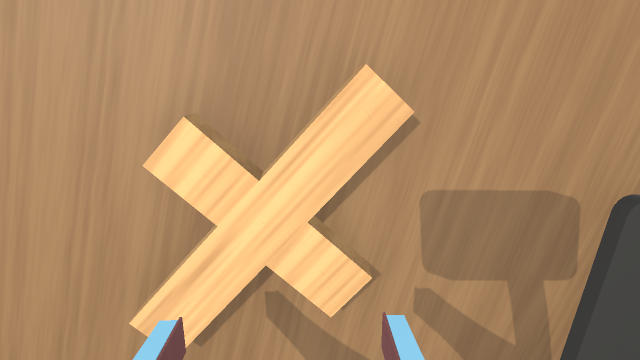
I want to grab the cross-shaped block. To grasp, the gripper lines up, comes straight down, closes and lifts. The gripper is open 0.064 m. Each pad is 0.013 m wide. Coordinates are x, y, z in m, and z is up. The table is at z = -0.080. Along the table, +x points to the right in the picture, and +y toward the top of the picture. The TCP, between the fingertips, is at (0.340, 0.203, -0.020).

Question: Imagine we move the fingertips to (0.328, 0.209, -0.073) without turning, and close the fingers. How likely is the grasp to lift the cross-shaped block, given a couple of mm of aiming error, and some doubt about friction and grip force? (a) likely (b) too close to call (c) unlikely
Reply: c
